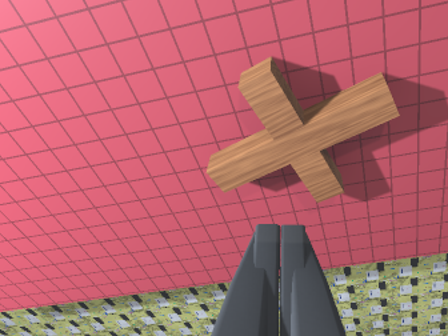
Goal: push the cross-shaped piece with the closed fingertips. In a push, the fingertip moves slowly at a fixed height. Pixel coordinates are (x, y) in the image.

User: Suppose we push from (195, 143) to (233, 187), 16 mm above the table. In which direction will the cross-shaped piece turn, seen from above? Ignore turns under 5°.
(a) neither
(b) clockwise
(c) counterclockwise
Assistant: c
